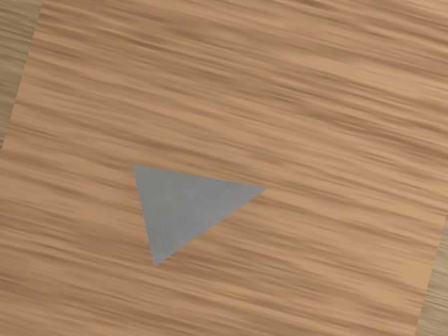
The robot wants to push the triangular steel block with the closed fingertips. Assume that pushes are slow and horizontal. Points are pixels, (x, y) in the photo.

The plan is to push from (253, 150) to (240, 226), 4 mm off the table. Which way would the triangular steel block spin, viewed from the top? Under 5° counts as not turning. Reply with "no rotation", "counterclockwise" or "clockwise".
clockwise
